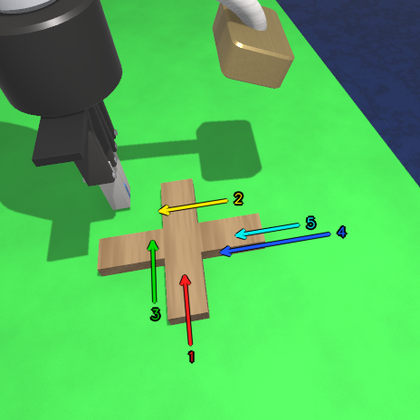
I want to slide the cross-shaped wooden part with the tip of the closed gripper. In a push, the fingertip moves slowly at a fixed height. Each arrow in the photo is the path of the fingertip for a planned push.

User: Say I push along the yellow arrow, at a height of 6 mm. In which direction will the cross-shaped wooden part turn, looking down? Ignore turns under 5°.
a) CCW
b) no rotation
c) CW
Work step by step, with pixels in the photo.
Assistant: The push goes from [226, 200] to [160, 211].
In the photo, it goes mostly left.
The center of mass is at [182, 243].
The push's line passes above the center of mass.
Pushing left, above the center of mass, turns it counterclockwise.
Answer: a
